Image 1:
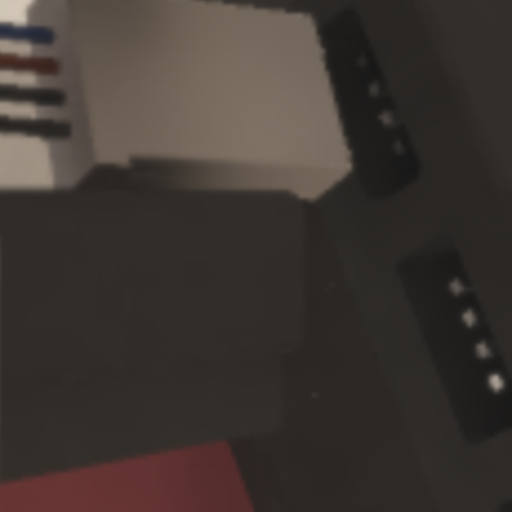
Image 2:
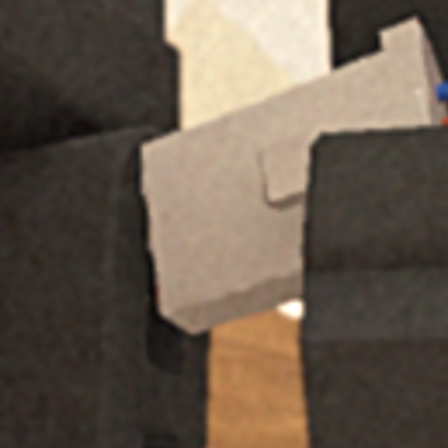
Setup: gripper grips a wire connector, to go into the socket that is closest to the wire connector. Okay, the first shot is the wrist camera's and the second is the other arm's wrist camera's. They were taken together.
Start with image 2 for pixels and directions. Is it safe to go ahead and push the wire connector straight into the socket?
No. Swing the wire connector's back end 9 degrees down in the image and 3 degrees closer to the camera, pivoting on its leading end. Move the wire connector 0.24 cm down in the image and 0.20 cm farther from the camera. Then push it straight in.
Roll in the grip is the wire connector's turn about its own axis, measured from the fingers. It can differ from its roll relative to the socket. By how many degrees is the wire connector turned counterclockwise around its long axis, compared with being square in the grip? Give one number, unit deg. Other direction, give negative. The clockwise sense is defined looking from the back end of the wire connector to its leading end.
+26
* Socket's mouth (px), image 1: [362, 105]
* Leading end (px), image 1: [314, 107]
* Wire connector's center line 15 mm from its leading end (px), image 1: [99, 86]
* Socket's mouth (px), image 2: [167, 281]
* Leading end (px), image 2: [164, 242]
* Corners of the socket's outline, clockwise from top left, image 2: [152, 176], [187, 208], [181, 381], [145, 360]
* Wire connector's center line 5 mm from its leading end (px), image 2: [238, 216]
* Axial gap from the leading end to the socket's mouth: 0.11 cm
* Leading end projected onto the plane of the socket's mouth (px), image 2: [148, 244]
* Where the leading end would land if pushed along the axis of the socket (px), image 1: [327, 106]
